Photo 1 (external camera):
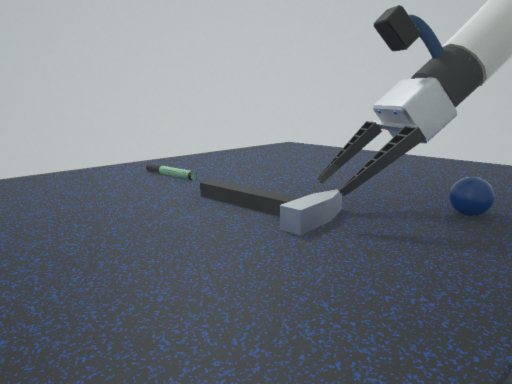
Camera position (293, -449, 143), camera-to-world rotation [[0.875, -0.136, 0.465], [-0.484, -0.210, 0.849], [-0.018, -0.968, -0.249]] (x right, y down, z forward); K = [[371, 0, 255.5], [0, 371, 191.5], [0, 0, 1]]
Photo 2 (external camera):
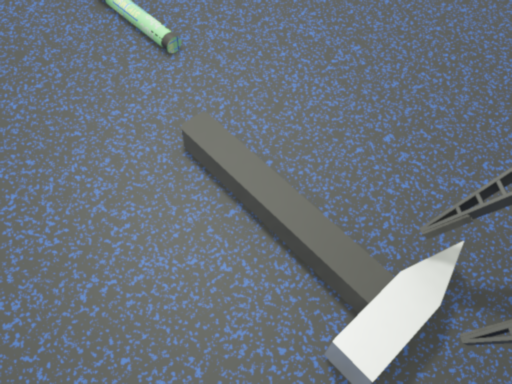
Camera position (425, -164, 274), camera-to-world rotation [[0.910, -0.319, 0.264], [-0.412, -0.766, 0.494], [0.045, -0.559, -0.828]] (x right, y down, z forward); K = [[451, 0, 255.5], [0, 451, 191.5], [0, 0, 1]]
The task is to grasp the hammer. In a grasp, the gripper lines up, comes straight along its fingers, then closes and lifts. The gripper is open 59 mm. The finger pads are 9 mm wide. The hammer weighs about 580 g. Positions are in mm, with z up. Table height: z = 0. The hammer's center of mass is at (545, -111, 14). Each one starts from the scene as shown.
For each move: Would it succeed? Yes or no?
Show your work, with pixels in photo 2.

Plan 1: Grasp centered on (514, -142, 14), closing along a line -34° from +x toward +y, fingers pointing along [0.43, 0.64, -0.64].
Open fingertips: (312, 364) and (418, 383)
Their height above the table: 14 mm
Way in: clear.
The fingers overlap it by 12 mm from their tips.
They meet a corner or a slope.
That's too steep for friction to hold.
Answer: No

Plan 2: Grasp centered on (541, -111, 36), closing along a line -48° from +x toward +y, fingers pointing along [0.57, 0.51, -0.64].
Open fingertips: (336, 269) and (437, 311)
Their height above the table: 36 mm
Way in: clear.
Between the pads: nothing. They close 6 mm to the side of it.
Answer: No

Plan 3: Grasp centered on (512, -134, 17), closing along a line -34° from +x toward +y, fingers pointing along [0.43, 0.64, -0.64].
Open fingertips: (303, 349) and (408, 369)
Their height above the table: 17 mm
Way in: clear.
The fingers overlap it by 16 mm from their tips.
They meet a corner or a slope.
That's too steep for friction to hold.
Answer: No

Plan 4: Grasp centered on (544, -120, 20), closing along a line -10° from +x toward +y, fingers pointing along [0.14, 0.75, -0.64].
Open fingertips: (344, 323) and (436, 300)
Their height above the table: 20 mm
Way in: a finger hits the hammer at (351, 350).
Answer: No
